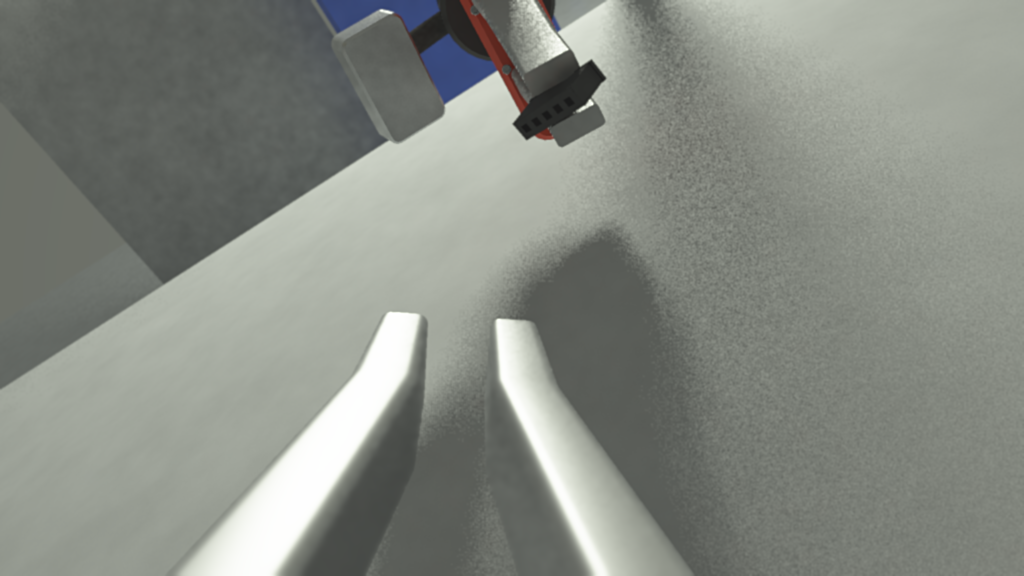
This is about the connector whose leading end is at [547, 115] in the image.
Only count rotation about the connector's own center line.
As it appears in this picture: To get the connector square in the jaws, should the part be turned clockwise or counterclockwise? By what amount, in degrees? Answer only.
clockwise, 15.8 degrees
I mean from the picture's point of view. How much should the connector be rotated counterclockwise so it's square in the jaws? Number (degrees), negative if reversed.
-15.8
